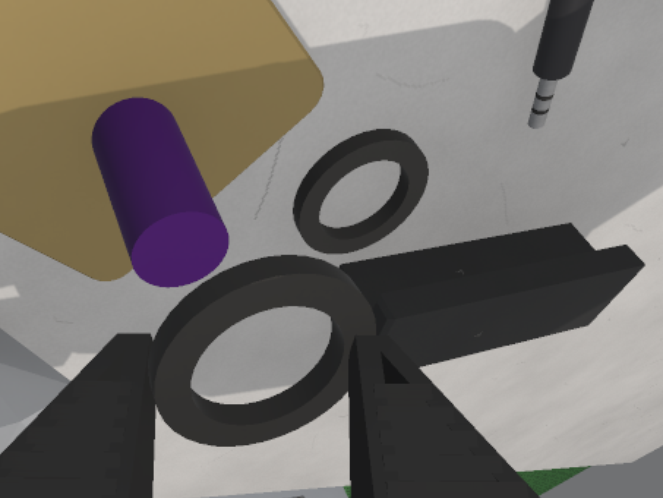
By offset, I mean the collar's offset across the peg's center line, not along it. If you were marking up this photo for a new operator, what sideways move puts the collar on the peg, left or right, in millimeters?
Left, 4.8 mm
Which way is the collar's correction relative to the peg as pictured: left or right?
Left
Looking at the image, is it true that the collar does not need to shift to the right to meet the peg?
Yes
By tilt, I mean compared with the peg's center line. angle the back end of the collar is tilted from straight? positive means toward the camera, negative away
+10°
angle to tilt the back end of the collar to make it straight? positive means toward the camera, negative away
-10°
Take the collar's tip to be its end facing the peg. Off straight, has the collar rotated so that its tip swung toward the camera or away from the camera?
Away from the camera
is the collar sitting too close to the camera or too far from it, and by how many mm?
too far from the camera, 3.6 mm
